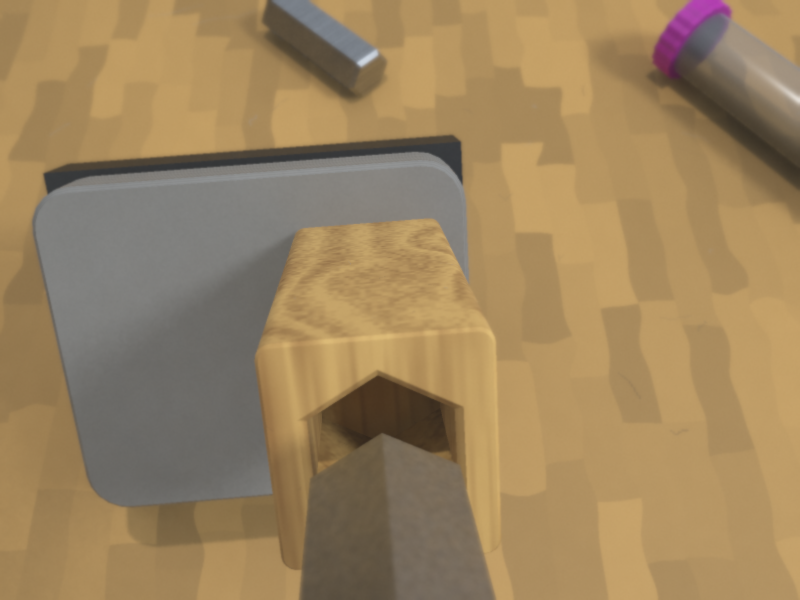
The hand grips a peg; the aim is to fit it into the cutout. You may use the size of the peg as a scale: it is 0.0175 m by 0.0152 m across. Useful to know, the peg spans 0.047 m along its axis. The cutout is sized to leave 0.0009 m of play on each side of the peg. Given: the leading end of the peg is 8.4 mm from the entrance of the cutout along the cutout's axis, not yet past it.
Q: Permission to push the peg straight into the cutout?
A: Yes. It's lined up and straight, so push it straight in.
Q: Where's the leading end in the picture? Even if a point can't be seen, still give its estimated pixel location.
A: (387, 502)
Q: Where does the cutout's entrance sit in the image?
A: (384, 456)
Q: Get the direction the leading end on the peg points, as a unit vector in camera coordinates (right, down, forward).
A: [-0.06, -0.30, 0.95]
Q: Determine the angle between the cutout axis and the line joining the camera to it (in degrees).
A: 30.3°
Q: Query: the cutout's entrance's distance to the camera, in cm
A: 8.8 cm
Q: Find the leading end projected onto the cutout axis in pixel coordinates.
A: (387, 497)
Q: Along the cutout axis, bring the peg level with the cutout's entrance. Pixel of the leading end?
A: (384, 460)
